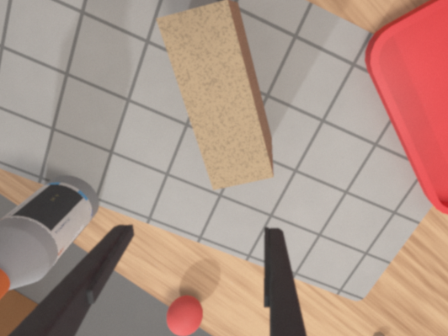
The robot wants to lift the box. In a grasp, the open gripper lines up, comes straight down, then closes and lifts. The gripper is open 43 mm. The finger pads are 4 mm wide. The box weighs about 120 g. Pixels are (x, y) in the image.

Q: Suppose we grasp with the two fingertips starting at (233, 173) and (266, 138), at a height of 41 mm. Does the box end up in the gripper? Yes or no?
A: No
